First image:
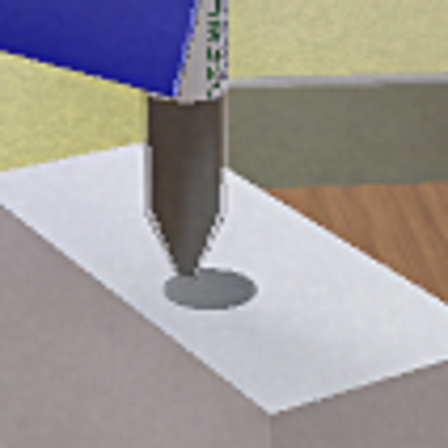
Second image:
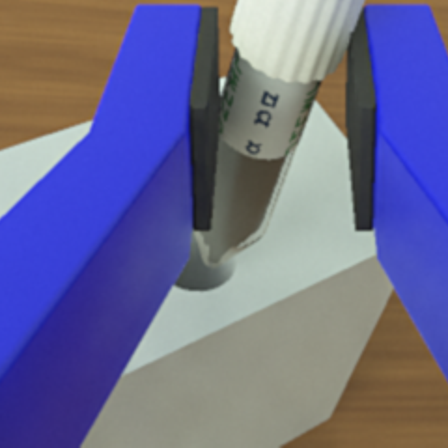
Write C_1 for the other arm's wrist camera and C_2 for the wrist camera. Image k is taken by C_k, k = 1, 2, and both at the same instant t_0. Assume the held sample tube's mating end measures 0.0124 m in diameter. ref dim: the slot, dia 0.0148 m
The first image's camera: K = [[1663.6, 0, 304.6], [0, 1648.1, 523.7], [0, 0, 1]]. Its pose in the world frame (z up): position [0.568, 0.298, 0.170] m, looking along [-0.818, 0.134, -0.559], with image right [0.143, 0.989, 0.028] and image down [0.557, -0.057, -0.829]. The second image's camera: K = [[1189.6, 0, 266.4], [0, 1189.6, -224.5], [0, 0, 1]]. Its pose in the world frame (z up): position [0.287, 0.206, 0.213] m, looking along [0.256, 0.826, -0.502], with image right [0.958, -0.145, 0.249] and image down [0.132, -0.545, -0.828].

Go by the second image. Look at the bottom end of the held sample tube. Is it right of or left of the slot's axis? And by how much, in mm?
3.4 mm right
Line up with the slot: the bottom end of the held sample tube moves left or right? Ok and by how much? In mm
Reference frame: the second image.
3.4 mm left
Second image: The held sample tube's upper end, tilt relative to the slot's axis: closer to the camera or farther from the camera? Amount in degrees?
0 deg
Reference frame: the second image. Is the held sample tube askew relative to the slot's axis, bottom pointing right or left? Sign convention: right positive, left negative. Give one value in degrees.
+1
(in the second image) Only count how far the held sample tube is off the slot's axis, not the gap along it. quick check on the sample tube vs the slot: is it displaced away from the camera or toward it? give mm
toward the camera, 2.8 mm
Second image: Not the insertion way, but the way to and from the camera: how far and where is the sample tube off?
2.8 mm too close to the camera
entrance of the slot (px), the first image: [209, 288]
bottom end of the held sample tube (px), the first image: [186, 278]
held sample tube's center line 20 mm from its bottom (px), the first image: [185, 154]
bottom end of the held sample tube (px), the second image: [212, 258]
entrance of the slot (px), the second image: [192, 248]
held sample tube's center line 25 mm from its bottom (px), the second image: [250, 147]
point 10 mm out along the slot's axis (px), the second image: [207, 207]
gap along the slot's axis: 3.0 mm
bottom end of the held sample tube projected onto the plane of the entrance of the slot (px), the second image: [208, 271]
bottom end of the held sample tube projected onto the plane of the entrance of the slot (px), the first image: [186, 295]
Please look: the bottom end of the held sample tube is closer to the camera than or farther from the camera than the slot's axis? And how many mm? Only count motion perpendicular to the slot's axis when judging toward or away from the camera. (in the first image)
2.4 mm closer
